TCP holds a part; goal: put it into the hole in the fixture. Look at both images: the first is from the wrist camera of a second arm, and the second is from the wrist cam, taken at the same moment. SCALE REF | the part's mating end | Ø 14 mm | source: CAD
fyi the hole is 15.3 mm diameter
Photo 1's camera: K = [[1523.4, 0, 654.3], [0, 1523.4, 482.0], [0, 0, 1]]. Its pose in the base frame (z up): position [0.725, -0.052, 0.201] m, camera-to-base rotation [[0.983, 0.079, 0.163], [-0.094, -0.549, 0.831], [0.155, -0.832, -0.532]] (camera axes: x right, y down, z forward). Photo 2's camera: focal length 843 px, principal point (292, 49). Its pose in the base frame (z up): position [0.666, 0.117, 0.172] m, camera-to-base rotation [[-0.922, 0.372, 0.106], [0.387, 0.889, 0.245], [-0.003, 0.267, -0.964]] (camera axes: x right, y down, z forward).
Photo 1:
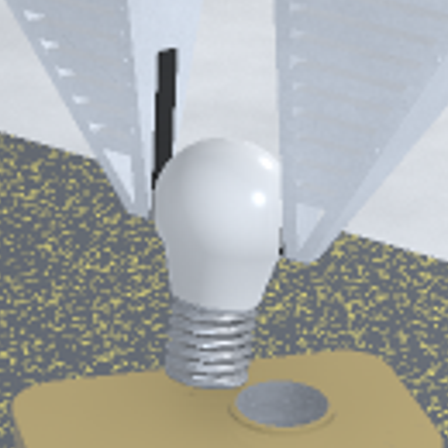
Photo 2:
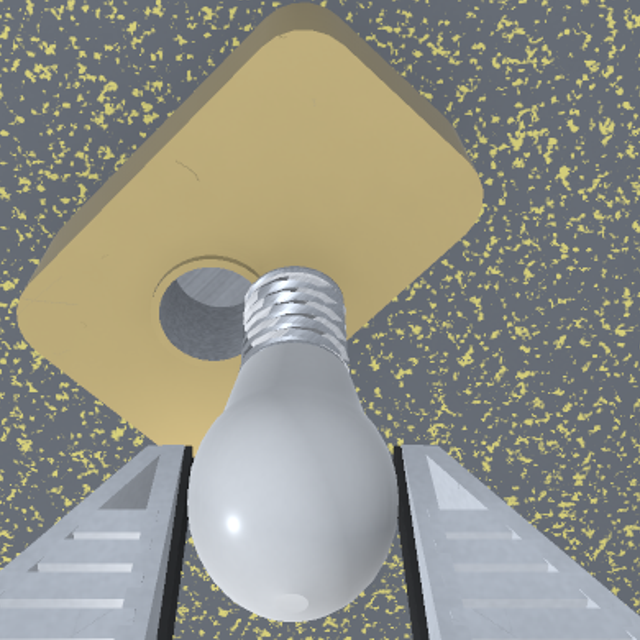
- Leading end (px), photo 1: (205, 375)
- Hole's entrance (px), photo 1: (282, 403)
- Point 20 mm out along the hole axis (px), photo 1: (285, 297)
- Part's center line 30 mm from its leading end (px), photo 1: (227, 201)
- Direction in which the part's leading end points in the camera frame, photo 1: [-0.22, 0.91, 0.35]
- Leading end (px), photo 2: (295, 301)
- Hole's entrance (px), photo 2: (212, 314)
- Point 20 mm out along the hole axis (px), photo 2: (196, 409)
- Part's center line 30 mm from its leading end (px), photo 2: (292, 506)
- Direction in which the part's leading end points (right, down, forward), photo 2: [0.01, -0.46, 0.89]
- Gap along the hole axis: 4 mm
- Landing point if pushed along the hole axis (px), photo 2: (295, 286)
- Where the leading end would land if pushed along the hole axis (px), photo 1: (205, 395)
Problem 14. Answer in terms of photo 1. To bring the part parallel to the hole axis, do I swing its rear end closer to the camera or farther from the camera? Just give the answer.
Closer
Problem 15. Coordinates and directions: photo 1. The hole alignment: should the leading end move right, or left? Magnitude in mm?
Right, 13 mm
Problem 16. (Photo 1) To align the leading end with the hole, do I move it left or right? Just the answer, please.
Right
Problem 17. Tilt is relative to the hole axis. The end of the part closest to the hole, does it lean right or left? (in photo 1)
It leans left.
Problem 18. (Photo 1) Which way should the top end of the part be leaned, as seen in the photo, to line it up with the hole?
Left
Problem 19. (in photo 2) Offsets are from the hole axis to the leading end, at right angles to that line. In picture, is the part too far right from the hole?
Yes
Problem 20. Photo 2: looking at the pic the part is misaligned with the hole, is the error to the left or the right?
to the right
